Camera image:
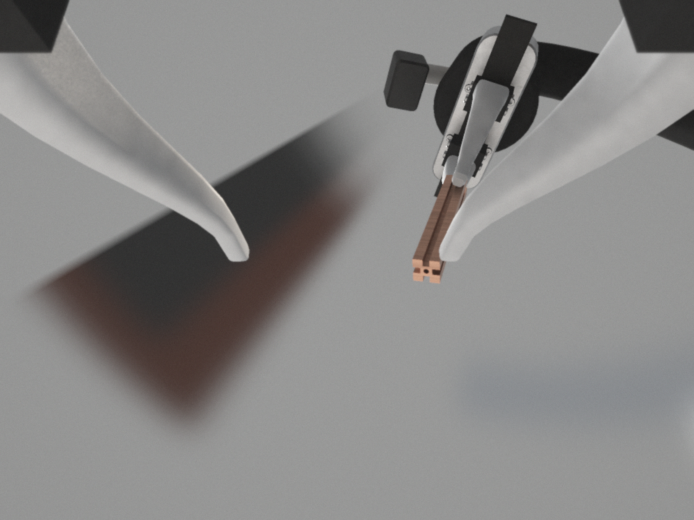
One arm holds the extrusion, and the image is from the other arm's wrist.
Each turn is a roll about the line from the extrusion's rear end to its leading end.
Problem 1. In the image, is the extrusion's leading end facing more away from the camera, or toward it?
Toward
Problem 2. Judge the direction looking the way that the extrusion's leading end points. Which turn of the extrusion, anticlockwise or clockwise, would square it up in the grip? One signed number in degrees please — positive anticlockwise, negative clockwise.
+20
